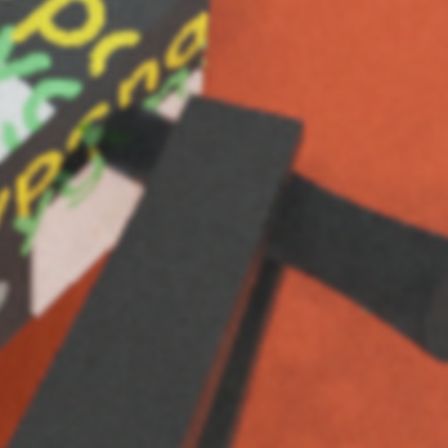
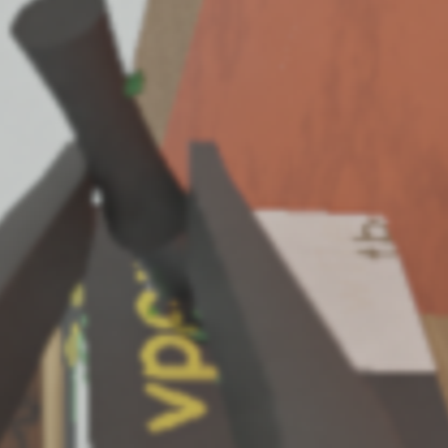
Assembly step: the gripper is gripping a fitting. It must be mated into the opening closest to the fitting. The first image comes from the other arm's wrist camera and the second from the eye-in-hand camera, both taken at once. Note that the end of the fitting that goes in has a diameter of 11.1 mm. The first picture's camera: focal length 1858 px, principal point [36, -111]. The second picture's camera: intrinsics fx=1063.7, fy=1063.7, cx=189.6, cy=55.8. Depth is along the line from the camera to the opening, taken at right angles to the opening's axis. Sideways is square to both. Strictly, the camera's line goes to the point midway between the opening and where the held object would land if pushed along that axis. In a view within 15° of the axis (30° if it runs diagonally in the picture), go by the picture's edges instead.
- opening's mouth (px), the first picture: [82, 158]
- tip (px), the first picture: [124, 136]
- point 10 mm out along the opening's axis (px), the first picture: [131, 201]
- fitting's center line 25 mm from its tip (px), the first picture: [247, 197]
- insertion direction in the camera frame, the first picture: [-0.70, -0.57, 0.42]
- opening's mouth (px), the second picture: [203, 315]
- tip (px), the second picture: [178, 278]
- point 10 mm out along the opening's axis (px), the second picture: [214, 278]
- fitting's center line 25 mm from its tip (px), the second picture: [135, 185]
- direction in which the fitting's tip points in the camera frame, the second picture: [0.28, 0.75, 0.60]
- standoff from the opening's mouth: 3.6 mm
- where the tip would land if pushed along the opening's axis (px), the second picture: [174, 291]
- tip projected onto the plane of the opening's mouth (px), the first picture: [107, 121]

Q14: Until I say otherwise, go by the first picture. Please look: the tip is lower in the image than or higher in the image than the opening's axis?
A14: higher

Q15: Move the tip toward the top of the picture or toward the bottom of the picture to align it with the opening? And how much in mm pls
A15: 6.5 mm down

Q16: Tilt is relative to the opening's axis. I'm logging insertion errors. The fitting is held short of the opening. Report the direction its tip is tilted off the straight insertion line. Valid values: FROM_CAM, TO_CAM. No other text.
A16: FROM_CAM

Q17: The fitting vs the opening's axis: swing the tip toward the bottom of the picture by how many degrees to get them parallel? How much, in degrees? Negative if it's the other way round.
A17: -11

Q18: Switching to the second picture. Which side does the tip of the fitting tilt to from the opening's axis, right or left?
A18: right

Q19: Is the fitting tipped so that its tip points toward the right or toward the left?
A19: Its tip points toward the right.
